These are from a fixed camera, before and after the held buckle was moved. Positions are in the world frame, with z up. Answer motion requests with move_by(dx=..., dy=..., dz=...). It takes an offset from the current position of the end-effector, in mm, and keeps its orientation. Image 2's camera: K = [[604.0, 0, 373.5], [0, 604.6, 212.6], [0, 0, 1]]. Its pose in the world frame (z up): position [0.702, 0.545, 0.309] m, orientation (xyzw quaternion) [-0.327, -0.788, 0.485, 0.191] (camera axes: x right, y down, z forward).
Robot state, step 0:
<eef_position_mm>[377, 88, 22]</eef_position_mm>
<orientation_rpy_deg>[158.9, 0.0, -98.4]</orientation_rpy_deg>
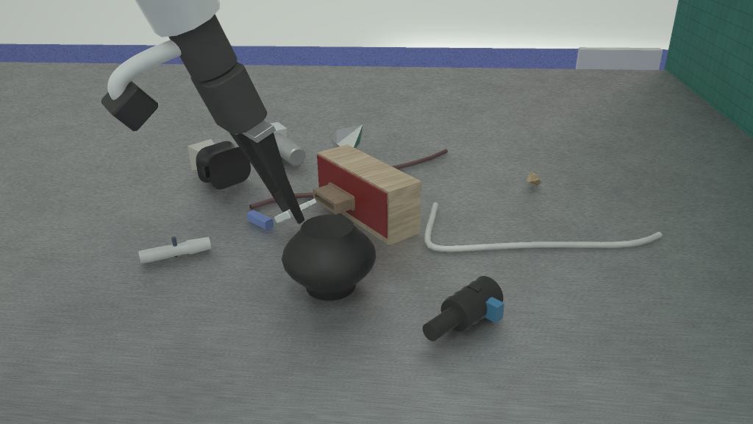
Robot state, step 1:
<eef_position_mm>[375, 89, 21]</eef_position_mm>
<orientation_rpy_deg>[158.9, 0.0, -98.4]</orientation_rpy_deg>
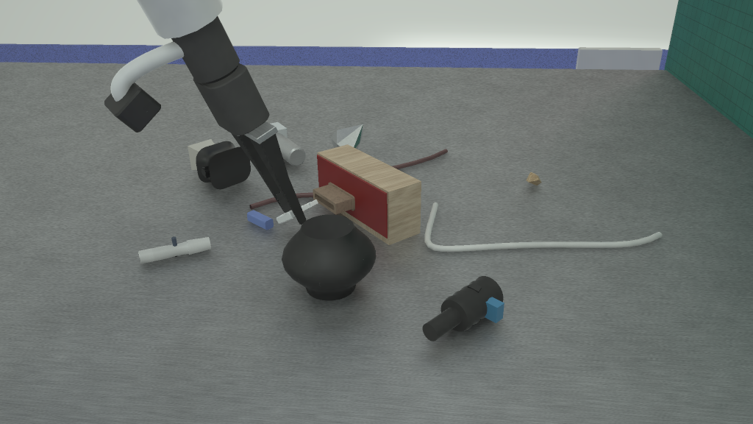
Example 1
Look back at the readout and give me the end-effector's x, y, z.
[375, 89, 21]
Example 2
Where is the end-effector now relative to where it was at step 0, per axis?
[-2, 1, -1]
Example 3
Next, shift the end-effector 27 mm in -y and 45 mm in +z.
move_by(dx=0, dy=-27, dz=45)
